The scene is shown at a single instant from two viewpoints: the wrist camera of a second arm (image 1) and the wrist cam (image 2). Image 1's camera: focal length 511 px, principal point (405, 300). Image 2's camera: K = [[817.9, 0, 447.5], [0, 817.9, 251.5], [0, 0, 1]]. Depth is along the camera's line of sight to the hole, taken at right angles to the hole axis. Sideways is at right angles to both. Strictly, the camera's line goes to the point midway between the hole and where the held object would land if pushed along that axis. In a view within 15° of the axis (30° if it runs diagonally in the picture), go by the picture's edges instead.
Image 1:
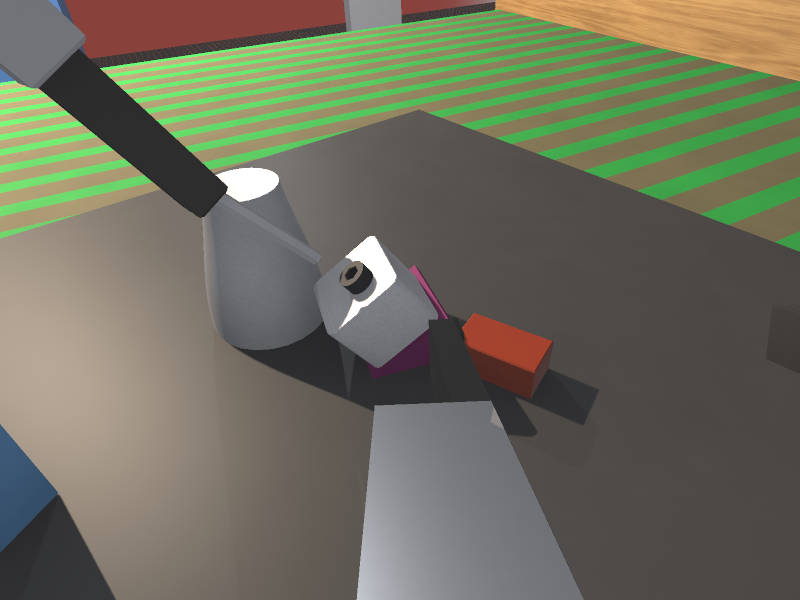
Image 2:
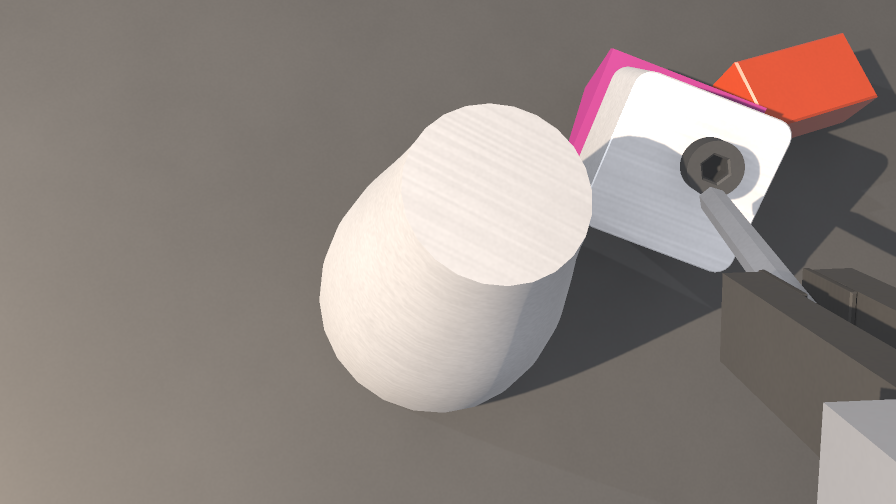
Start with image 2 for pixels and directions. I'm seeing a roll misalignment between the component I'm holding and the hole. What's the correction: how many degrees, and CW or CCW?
4.1° CW
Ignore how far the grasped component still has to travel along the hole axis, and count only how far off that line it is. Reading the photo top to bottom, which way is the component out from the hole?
Toward the bottom
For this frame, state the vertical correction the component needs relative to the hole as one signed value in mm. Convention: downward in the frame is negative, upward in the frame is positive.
+4.1 mm
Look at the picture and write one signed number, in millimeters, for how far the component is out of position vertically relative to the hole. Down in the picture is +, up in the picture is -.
+4.1 mm
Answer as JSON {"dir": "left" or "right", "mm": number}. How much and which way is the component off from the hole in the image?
{"dir": "left", "mm": 4.5}
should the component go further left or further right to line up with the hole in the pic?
further right
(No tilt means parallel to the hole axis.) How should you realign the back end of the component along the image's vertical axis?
Tilt it up
